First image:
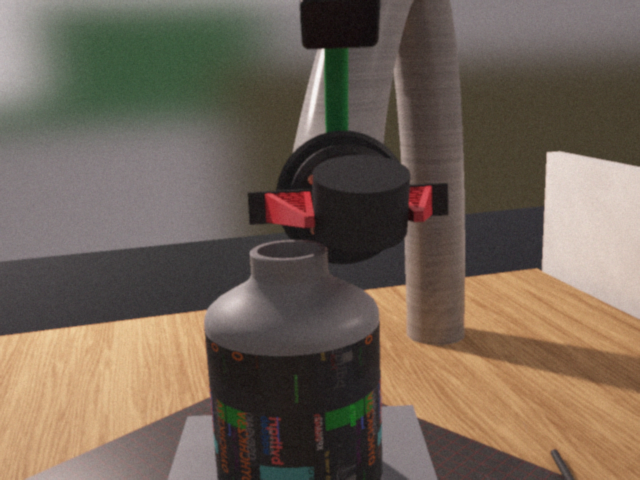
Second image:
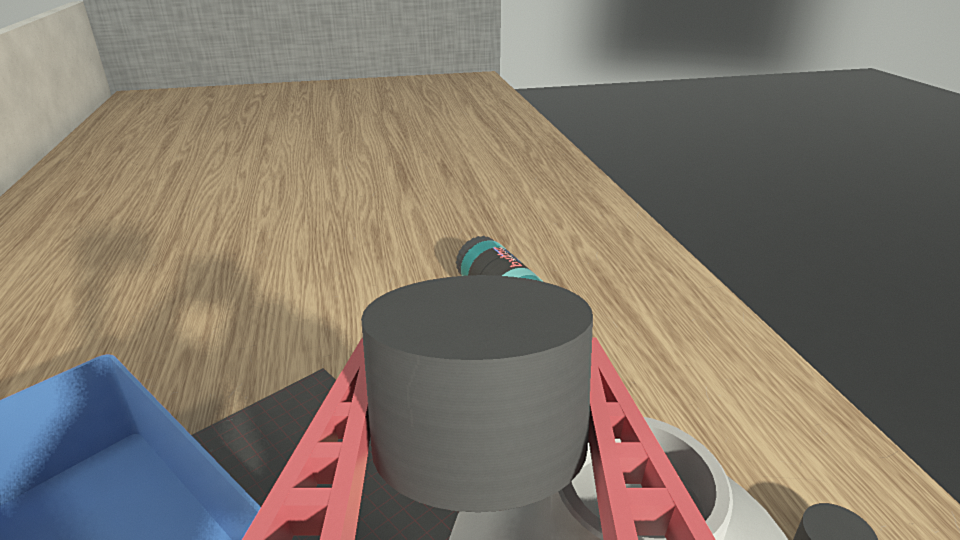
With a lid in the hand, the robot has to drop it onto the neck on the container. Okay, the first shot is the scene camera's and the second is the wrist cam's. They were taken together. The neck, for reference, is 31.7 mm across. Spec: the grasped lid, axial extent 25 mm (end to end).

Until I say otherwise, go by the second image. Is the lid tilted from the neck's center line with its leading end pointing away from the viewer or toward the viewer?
toward
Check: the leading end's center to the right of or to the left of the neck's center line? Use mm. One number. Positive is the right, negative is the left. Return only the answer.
-29.2
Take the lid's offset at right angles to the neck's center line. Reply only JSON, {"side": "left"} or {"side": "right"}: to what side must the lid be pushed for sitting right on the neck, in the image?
{"side": "right"}
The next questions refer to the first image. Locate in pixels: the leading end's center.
x=360, y=230
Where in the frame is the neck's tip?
x=288, y=249
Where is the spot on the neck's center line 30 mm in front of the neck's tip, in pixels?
x=284, y=176
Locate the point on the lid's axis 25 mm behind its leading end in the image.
x=361, y=173
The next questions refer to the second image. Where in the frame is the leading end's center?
x=479, y=441
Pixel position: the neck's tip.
x=641, y=474
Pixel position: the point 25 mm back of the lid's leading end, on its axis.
x=477, y=310
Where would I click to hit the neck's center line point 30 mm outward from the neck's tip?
x=667, y=343
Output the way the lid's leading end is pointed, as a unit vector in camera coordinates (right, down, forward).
[0.02, 0.96, 0.29]
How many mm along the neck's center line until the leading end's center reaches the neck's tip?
7.0 mm
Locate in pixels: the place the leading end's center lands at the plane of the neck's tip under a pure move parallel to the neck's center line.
x=479, y=468
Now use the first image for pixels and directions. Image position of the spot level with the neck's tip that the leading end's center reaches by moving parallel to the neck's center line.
x=360, y=246
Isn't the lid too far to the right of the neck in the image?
Yes
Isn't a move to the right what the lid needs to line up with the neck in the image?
No
